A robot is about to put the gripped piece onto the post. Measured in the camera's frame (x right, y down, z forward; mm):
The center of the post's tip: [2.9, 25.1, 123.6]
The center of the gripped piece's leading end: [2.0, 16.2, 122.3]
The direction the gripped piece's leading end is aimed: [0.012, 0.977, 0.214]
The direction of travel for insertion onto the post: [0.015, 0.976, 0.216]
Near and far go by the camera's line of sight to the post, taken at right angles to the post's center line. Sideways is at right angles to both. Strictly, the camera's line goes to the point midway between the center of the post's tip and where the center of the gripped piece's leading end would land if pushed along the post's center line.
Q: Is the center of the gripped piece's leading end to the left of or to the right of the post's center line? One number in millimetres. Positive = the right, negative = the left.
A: -0.8
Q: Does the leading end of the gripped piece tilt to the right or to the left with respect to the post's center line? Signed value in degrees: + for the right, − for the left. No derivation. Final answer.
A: -0.2
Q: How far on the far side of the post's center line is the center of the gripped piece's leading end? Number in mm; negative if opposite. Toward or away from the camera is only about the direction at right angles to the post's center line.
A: +0.6
